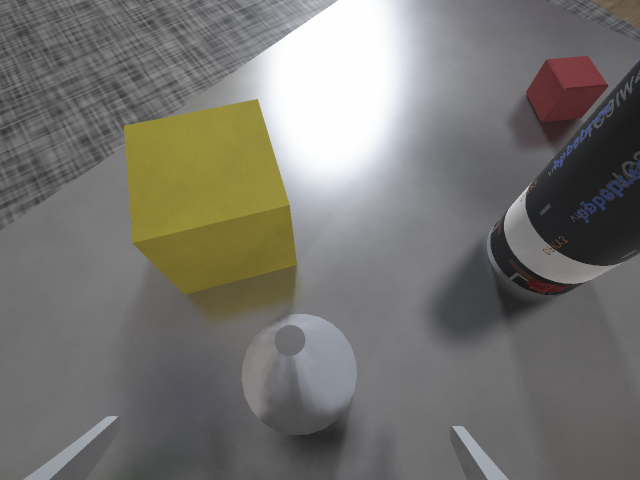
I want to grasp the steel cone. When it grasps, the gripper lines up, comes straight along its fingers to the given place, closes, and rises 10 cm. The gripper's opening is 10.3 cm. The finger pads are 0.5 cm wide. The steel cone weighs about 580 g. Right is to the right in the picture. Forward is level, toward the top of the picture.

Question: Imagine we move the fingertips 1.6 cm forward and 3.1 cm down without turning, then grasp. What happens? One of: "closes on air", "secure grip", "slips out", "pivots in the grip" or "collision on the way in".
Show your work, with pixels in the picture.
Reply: Open fingertips: (166, 379) and (419, 386)
Their height above the table: 3.3 cm
Way in: clear.
The fingers overlap it by 1.2 cm from their tips.
They meet a corner or a slope.
That's too steep for friction to hold.
Answer: slips out
